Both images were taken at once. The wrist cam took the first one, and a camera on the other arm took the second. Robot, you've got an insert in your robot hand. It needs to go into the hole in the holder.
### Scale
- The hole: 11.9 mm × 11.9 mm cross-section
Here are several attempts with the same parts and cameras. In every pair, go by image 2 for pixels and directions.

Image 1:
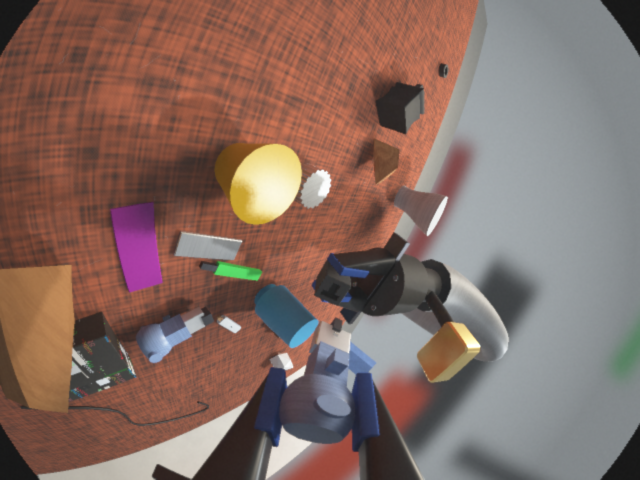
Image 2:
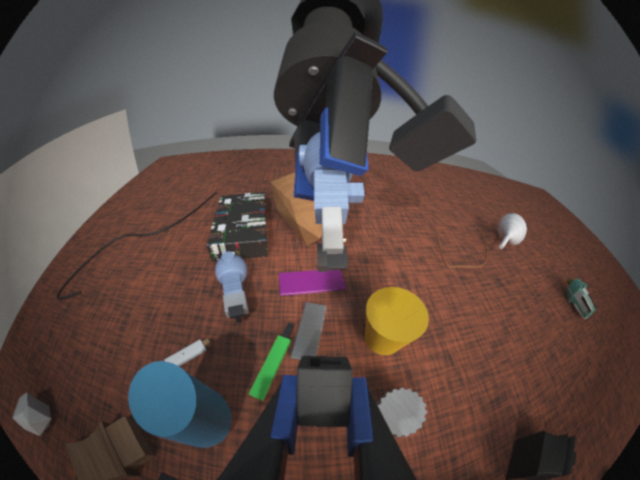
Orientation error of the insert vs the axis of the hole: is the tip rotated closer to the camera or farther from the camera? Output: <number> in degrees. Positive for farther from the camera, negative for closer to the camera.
-6
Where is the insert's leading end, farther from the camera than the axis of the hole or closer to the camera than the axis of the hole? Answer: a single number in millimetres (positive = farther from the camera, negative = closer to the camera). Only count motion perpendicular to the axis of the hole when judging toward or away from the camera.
0.0
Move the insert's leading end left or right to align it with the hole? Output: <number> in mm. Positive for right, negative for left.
-2.0
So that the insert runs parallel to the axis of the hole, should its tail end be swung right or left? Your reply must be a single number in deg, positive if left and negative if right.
-2
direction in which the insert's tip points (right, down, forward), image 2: [0.01, 0.94, -0.34]

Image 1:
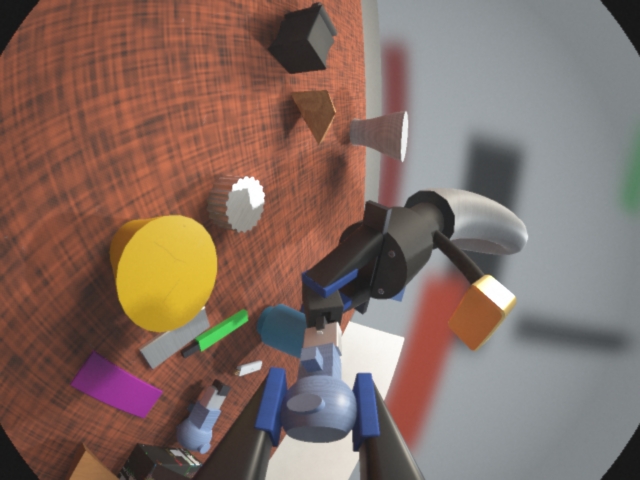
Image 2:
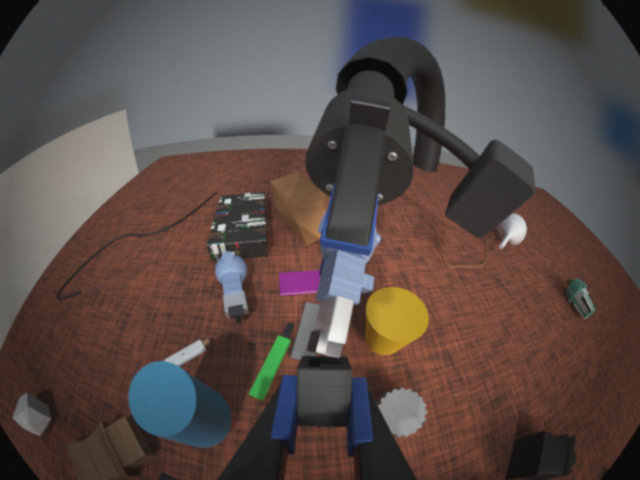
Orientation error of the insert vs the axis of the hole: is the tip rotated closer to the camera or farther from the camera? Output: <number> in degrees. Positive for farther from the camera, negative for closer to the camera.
-14
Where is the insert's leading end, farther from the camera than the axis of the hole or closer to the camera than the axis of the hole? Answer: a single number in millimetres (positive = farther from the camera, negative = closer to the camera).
+1.5
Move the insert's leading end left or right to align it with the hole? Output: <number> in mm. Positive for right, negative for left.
+0.3
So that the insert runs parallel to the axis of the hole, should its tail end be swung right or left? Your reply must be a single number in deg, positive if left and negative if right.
+11
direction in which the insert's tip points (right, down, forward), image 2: [-0.22, 0.86, -0.46]

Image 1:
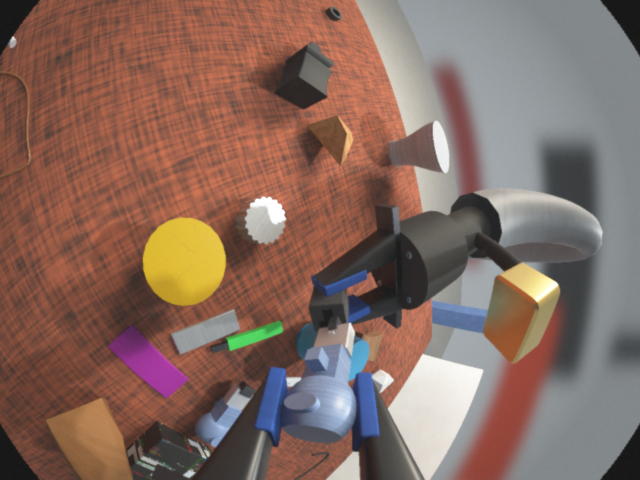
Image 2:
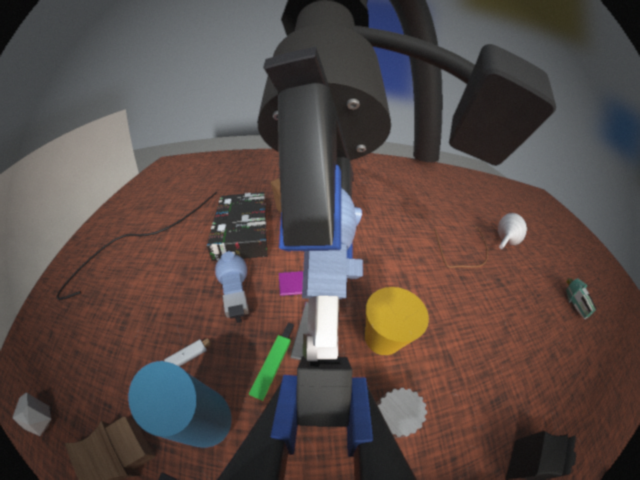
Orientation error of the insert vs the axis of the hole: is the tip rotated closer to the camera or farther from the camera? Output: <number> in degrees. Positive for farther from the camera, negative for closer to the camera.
-5
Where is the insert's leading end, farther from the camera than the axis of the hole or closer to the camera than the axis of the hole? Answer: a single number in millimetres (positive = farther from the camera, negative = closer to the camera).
-5.1
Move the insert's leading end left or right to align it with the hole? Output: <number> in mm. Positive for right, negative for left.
+1.8
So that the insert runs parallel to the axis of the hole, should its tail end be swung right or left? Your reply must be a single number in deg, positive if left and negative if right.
0
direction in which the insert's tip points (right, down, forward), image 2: [-0.04, 0.95, -0.32]

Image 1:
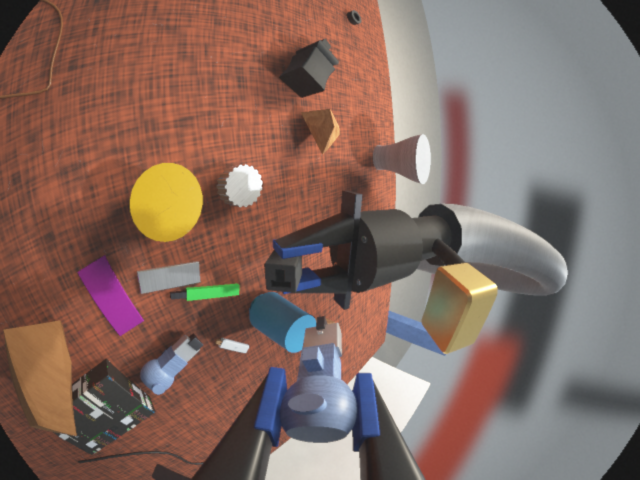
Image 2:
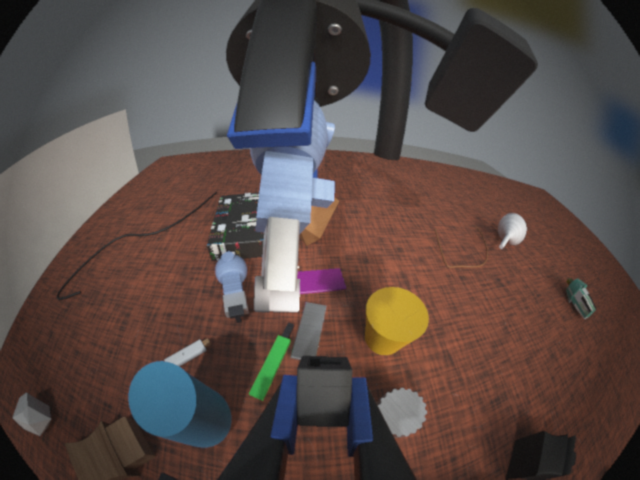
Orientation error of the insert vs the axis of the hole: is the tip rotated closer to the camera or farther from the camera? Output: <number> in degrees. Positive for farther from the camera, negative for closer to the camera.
+2
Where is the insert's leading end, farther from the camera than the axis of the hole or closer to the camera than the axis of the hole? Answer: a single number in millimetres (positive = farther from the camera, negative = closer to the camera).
-27.0
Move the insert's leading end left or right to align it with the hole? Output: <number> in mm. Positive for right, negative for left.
+15.5
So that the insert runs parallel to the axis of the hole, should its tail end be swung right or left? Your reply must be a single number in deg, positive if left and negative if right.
0
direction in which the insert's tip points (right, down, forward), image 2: [-0.03, 0.98, -0.21]

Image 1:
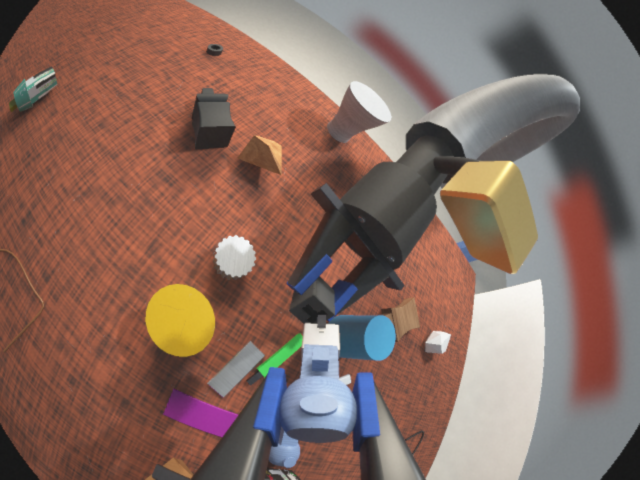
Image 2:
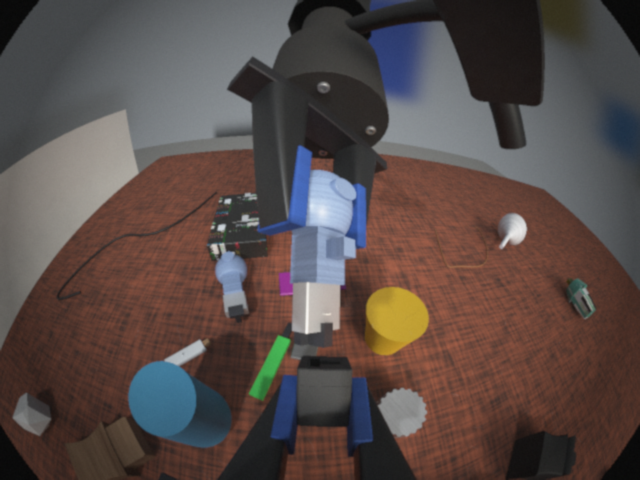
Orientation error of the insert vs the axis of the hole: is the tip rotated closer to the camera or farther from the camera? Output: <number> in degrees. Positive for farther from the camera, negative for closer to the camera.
0
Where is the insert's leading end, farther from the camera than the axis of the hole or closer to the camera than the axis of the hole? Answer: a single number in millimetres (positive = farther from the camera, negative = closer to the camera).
-4.6
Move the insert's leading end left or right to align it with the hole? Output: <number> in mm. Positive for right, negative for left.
+3.3
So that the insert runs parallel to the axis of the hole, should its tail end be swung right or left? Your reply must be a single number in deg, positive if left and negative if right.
0
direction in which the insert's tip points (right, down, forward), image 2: [-0.02, 0.97, -0.25]

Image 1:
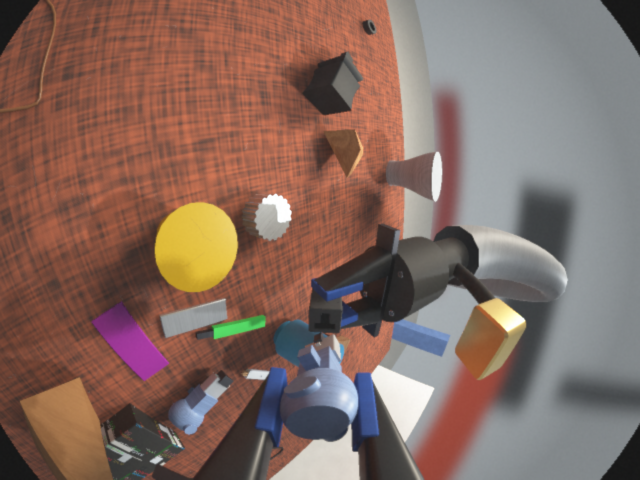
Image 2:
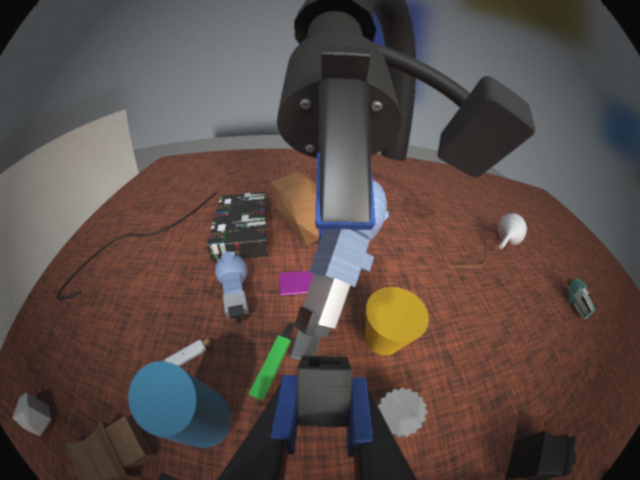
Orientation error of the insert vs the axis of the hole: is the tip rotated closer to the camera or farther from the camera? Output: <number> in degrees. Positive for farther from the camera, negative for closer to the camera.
+1
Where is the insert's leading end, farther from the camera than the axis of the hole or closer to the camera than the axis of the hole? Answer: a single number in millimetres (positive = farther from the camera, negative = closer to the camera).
+0.9
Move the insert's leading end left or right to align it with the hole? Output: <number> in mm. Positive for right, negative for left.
+5.2
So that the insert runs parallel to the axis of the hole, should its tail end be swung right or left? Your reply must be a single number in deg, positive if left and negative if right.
+18
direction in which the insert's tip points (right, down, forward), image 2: [-0.33, 0.92, -0.22]
